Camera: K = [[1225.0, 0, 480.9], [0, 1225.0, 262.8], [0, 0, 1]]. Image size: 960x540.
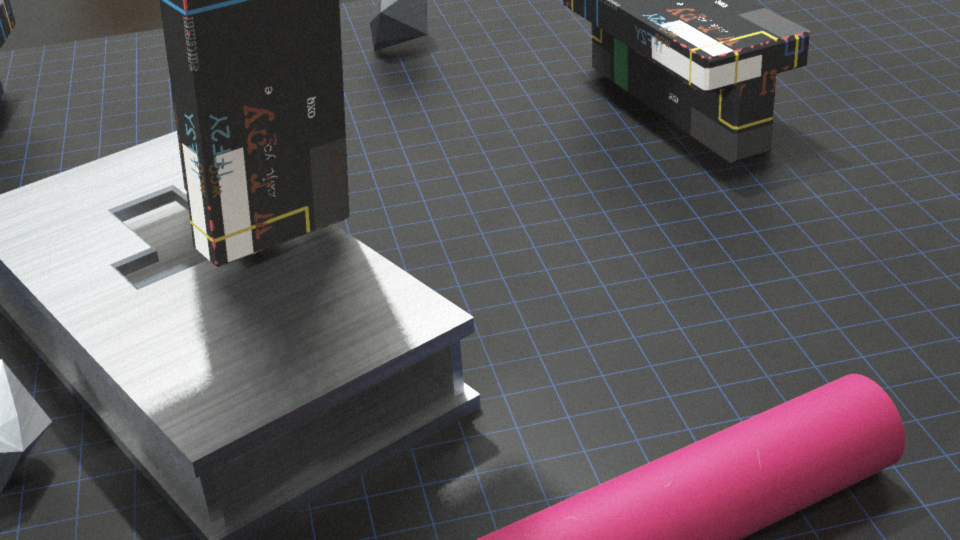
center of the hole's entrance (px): (176, 225)
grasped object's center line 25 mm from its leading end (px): (238, 129)
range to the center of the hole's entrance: 34.5 cm
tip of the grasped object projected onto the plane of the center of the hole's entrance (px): (249, 226)
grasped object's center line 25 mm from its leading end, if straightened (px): (230, 129)
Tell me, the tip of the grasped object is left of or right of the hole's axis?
right
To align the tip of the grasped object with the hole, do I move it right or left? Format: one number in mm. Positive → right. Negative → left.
-19
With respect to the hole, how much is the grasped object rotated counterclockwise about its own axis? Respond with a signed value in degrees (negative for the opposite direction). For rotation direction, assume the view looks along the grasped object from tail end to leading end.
0
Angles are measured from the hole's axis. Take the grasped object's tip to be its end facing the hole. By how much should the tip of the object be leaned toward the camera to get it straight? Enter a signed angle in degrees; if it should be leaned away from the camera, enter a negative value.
2°
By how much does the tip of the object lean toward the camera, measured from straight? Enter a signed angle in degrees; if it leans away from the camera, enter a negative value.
-2°
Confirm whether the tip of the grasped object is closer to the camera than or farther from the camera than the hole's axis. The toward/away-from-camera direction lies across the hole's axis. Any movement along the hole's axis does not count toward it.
closer
